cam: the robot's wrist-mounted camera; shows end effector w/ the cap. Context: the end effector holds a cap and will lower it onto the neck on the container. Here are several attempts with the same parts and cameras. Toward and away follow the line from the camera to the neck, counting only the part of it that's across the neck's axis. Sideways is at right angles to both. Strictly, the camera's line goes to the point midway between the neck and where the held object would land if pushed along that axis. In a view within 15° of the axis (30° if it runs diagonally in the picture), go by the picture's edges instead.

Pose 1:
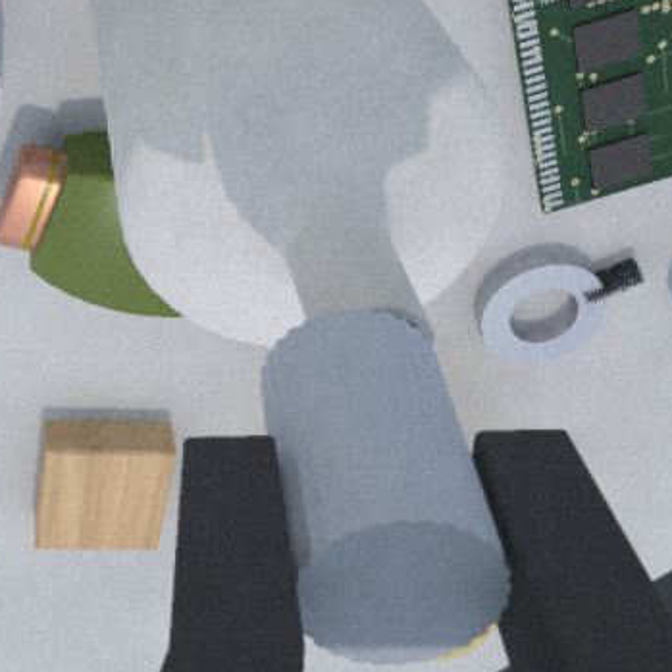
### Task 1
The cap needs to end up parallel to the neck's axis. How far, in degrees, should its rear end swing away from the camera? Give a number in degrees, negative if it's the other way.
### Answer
+2
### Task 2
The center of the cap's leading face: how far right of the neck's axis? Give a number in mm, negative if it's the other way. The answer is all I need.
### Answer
-3.9
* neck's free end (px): (378, 353)
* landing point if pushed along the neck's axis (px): (341, 356)
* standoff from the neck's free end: 3.2 mm

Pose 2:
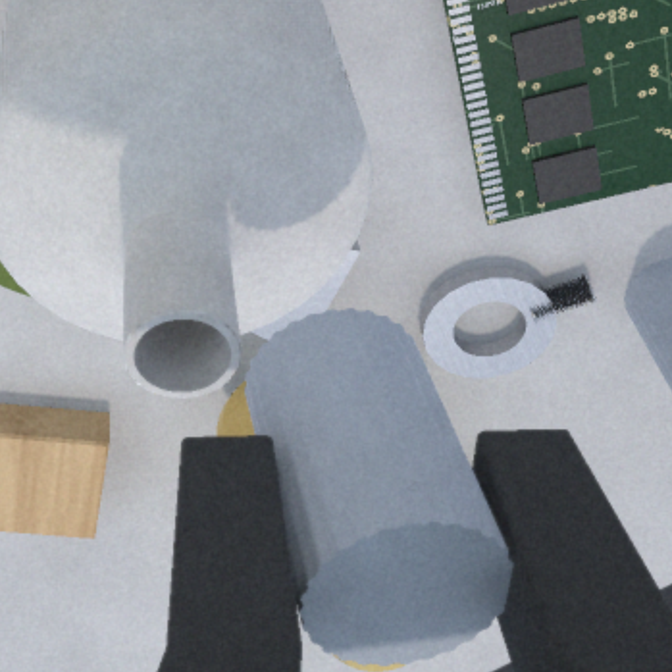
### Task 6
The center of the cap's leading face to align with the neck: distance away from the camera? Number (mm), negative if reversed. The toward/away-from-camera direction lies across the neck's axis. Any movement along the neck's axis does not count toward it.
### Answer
-3.3
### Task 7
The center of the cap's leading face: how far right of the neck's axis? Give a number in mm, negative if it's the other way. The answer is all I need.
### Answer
+15.3
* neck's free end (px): (182, 356)
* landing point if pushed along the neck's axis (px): (329, 362)
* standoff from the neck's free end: 2.1 mm
